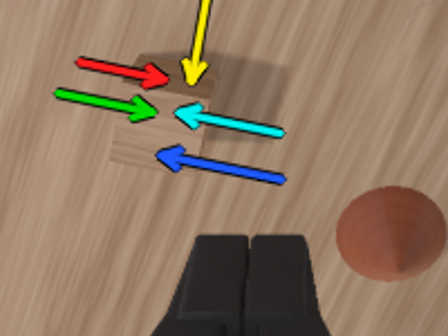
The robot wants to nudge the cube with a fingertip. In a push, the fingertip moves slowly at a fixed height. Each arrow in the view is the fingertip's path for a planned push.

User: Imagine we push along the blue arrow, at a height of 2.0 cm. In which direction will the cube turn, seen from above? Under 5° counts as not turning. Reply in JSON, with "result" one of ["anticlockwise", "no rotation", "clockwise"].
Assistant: {"result": "clockwise"}
